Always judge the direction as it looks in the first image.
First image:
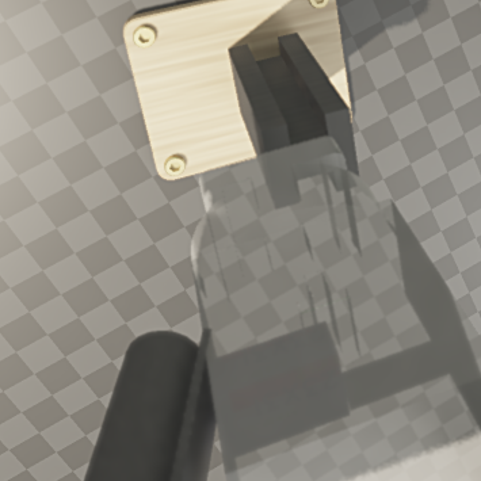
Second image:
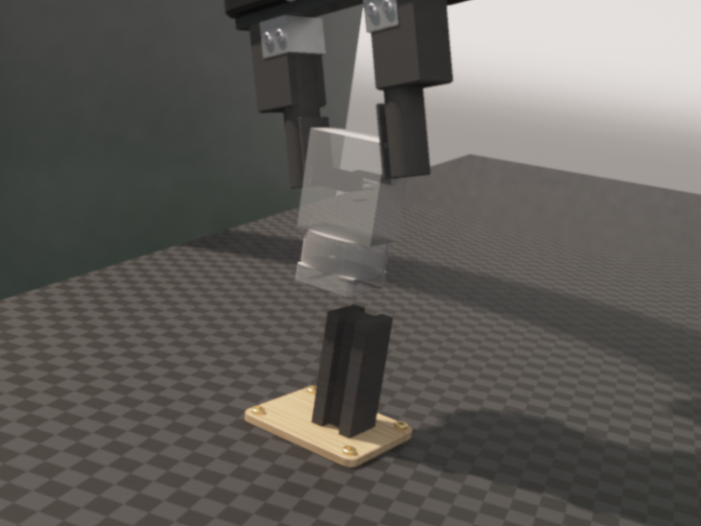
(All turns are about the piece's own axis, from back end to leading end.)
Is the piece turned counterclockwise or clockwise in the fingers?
Counterclockwise
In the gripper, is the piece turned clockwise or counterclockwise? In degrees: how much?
Counterclockwise, 9°
